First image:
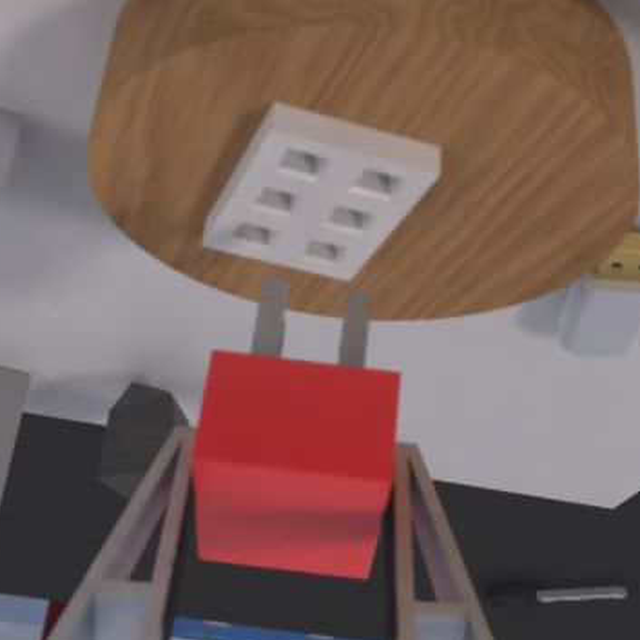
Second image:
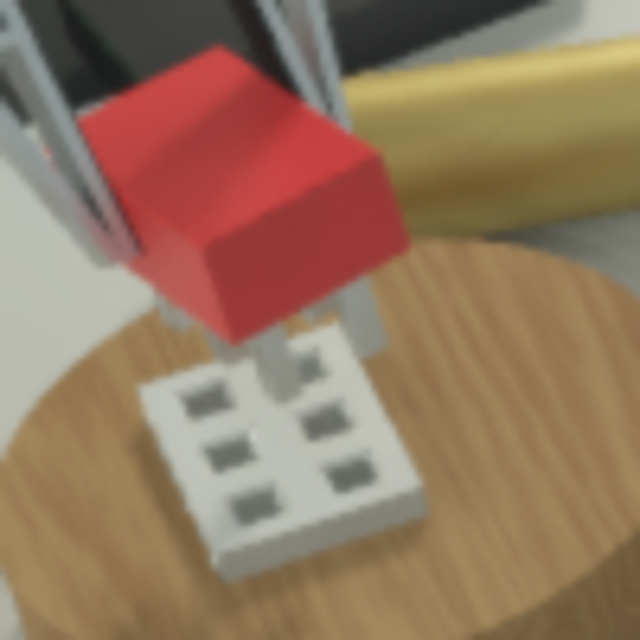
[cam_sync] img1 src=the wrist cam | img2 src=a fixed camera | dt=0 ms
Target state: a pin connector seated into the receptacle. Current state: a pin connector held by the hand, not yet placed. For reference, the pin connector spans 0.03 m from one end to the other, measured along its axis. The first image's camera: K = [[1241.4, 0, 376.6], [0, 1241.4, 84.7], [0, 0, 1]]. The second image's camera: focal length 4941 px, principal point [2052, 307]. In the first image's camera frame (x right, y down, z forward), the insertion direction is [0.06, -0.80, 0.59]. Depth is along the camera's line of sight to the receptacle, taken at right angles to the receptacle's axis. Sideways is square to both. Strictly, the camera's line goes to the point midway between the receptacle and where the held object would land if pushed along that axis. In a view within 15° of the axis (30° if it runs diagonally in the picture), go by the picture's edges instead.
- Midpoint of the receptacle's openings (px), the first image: [313, 212]
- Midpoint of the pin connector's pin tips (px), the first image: [313, 329]
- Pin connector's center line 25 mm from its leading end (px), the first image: [291, 491]
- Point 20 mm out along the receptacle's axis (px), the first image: [301, 330]
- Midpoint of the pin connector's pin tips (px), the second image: [276, 333]
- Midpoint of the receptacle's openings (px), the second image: [278, 435]
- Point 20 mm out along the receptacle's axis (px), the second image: [243, 314]
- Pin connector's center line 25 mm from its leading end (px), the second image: [220, 174]
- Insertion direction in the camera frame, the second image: [-0.01, 0.78, 0.62]
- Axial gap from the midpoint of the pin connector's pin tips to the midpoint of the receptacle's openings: 17.9 mm
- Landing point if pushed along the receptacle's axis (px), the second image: [306, 442]
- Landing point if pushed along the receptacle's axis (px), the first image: [323, 225]
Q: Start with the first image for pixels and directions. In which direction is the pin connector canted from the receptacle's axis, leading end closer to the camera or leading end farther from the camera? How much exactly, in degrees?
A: Farther, 3 degrees
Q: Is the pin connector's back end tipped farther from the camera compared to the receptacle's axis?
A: No
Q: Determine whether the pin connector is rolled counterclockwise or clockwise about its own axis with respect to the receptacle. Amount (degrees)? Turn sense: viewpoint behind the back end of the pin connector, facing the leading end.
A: Counterclockwise, 17 degrees
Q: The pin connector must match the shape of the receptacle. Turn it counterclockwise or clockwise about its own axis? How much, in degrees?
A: Clockwise, 17 degrees
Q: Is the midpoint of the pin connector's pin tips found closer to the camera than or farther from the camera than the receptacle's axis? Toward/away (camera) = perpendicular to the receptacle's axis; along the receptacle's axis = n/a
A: Farther
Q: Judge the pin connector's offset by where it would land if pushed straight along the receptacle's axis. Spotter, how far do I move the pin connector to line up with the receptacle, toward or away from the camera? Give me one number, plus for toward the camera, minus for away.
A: +3.7 mm
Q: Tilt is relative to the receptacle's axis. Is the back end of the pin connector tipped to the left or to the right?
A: left
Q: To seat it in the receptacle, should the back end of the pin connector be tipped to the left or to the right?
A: right
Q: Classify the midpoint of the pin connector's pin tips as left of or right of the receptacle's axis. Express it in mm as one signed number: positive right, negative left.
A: 1.8
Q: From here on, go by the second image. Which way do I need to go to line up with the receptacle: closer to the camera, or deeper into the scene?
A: Deeper into the scene.
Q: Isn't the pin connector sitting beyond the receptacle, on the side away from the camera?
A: No
